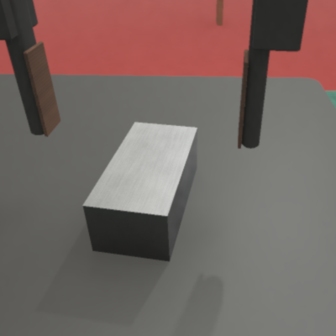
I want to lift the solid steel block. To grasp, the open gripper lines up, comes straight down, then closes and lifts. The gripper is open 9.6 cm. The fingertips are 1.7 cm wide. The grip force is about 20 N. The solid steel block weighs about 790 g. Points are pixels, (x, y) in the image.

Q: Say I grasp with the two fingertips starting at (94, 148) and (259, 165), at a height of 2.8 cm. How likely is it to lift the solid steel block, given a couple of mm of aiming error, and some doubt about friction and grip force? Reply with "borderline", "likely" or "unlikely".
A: borderline
